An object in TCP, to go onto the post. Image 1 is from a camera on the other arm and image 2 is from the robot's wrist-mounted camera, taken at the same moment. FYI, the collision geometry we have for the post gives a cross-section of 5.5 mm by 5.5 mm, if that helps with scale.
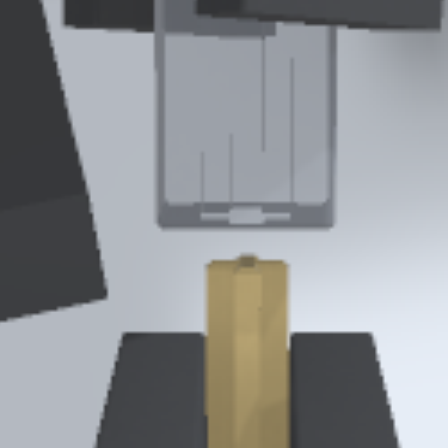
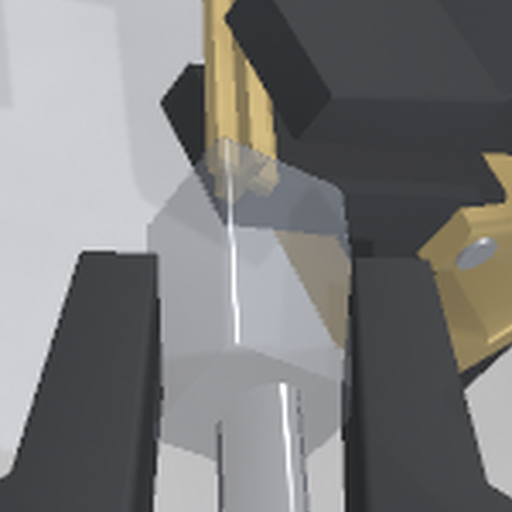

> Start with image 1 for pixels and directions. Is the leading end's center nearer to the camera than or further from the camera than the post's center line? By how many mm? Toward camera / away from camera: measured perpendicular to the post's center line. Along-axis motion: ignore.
0 mm
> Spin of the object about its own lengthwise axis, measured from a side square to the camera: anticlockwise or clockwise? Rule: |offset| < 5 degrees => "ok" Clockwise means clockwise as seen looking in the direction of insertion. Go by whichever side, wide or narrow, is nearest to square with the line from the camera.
ok
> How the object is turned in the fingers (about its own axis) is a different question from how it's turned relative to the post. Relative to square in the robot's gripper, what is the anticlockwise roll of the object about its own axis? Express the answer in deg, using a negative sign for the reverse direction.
-32
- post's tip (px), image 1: [247, 260]
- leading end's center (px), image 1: [246, 215]
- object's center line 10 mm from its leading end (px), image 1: [246, 63]
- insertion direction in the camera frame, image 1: [0.00, 0.98, 0.22]
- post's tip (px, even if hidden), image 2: [243, 181]
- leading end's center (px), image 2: [244, 208]
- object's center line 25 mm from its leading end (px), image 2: [260, 467]
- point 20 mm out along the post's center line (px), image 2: [254, 374]
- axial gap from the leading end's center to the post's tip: 3 mm
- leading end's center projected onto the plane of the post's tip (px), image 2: [242, 182]
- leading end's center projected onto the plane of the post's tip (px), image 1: [246, 260]
